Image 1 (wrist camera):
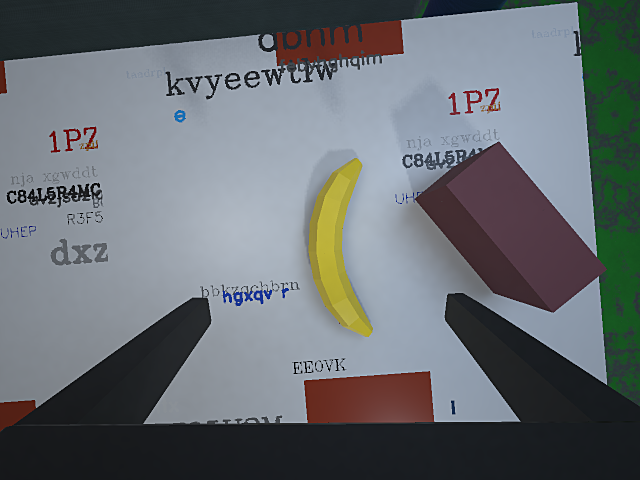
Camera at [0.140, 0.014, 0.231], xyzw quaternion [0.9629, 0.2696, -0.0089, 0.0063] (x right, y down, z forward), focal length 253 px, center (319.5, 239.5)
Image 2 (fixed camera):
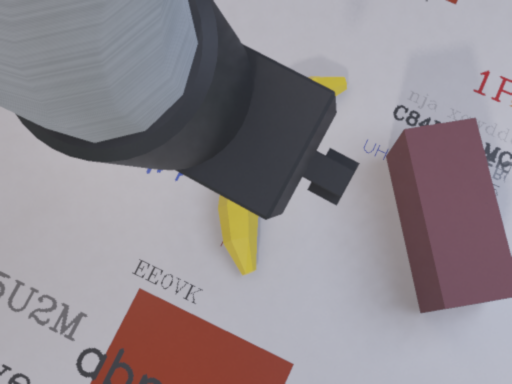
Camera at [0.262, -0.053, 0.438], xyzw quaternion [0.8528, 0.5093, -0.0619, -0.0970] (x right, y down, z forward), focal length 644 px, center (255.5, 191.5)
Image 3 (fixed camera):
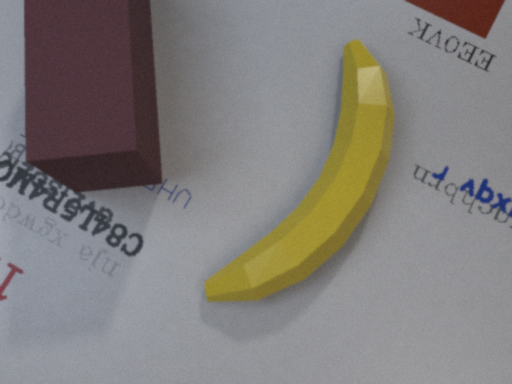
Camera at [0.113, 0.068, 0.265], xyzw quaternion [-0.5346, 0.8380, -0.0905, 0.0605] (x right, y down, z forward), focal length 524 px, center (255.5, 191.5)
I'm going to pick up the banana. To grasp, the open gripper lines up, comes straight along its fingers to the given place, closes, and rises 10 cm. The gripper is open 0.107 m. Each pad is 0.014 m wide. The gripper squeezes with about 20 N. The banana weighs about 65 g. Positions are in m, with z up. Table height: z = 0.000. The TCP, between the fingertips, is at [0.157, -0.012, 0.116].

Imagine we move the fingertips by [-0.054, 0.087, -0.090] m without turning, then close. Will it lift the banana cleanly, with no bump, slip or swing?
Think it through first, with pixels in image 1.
Open fingertips: [258, 152] and [391, 149]
Their height above the table: 0.026 m
Way in: clear.
Between the pads: nothing. They close 0.015 m to the side of it.
Answer: No

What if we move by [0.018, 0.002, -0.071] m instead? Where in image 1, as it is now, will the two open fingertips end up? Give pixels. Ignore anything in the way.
[275, 293] and [421, 290]

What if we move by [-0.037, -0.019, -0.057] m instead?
[187, 280] and [343, 278]

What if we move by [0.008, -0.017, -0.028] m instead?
[229, 328] and [419, 325]

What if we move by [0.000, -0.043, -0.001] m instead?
[163, 387] and [394, 385]

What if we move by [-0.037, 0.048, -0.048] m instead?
[232, 195] and [399, 191]

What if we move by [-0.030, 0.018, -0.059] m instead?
[224, 240] and [380, 237]

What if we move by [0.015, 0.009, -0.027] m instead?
[262, 296] and [455, 293]

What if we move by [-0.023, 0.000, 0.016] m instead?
[141, 289] and [413, 285]
